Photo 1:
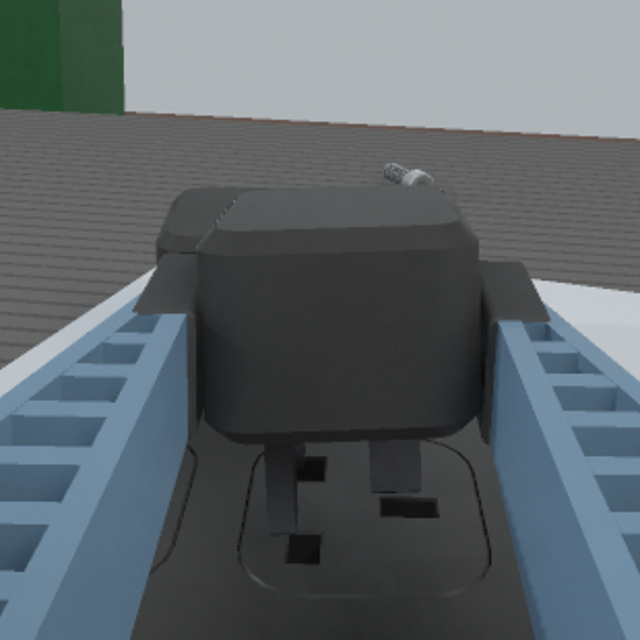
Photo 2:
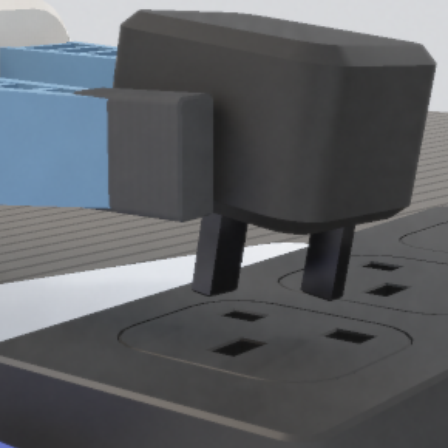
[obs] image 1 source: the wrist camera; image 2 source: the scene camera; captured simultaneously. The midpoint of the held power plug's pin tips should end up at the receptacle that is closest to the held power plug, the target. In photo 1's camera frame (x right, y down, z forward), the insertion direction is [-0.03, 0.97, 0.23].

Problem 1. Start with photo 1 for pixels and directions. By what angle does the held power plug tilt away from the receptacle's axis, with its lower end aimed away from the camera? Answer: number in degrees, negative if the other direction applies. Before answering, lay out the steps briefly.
Lower end at (348, 490)
30 mm back along its center line: (342, 305)
If it were straight, that would be at (353, 313)
The difference has a component of 10.4 px away from the camera
At about 2.58 px/mm, that's 10.4 / 2.58 = 4.0 mm
Its tail end leans asin(4.0 / 30) = 8° that way, so its lower end points toward the camera
=> -8
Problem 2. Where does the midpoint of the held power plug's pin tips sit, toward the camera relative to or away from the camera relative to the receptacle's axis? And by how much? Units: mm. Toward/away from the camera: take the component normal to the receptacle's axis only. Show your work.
Photo 1: lower end at (348, 490), receptacle at (364, 506)
Photo 2: lower end at (239, 285), receptacle at (262, 336)
Let g be the gap along the axis, d the offset away from photo 1's camera, and s the offset to the right in photo 1
s ≈ -2.7 mm
In photo 1 it looks 2.3 mm out along the axis: 0.83 g + 0.55 d + 0.01 s = 2.3
In photo 2 it looks -4.1 mm across the axis (right is positive): 0.81 d - 0.59 s = -4.1
Solving: g = 7.5 mm, d = -7.0 mm
=> toward, 7.0 mm
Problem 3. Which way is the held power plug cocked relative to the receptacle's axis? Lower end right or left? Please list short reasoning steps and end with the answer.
Lower end at (348, 490)
30 mm back along its center line: (342, 305)
If it were straight, that would be at (353, 313)
The difference has a component of 11.9 px left
At about 6.52 px/mm, that's 11.9 / 6.52 = 1.8 mm
Its tail end leans asin(1.8 / 30) = 3° that way, so its lower end points right
=> right
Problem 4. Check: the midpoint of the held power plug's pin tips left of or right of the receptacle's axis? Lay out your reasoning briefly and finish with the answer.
Lower end at (348, 490), receptacle at (364, 506)
Gap along the axis ≈ 7.5 mm
Pushed straight in, it lands at (347, 531)
Its miss has a component of 16.2 px left
Scale that way ≈ 6.11 px/mm
Offset = 16.2 / 6.11 = 2.7 mm
=> left
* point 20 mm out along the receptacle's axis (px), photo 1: (367, 397)
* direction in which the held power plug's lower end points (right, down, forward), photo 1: [0.03, 0.99, 0.10]
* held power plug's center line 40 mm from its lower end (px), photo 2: (274, 61)
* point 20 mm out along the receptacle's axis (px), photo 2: (263, 223)
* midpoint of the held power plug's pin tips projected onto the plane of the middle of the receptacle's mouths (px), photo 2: (239, 326)
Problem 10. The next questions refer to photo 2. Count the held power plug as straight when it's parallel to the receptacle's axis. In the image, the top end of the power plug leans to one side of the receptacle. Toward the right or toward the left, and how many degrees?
Toward the right, 8°
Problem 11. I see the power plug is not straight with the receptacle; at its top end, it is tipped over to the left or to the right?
It is tipped to the right.
